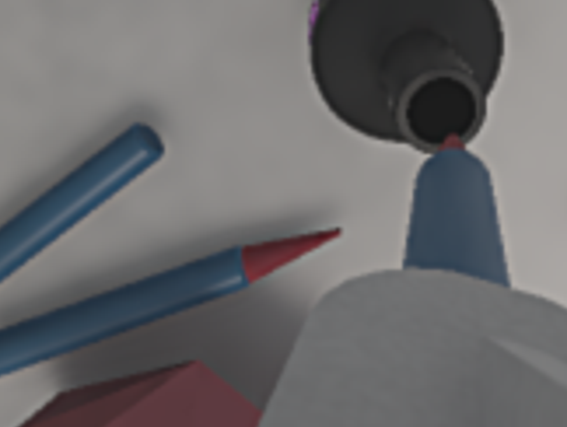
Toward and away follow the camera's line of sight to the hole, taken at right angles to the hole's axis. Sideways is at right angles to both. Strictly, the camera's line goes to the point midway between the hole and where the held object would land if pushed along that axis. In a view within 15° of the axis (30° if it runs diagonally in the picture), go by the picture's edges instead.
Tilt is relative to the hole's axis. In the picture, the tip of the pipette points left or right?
right

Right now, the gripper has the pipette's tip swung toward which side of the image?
Right

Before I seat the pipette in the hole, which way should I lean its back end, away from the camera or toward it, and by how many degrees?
Away from the camera, by 13 degrees.

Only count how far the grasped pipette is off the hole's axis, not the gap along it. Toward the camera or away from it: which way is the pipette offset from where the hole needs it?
Away

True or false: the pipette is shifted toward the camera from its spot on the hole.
False

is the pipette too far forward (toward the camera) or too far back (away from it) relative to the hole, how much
too far back, 1.8 mm
